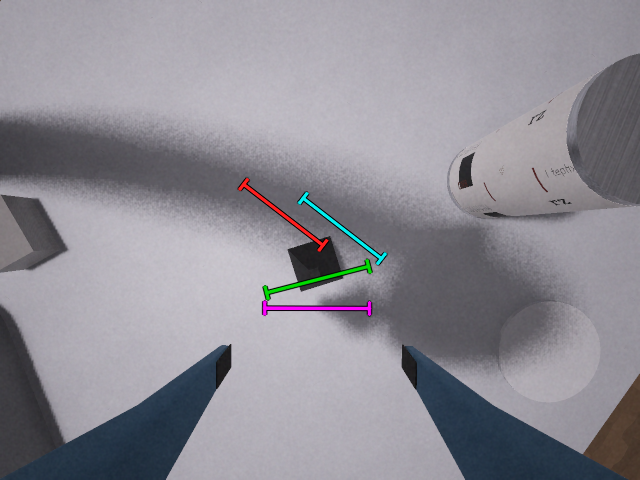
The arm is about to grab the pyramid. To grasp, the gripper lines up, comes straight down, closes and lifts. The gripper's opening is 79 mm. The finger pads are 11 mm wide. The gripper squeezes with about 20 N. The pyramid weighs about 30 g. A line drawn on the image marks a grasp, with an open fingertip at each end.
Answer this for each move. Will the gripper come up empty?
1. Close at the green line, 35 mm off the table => No.
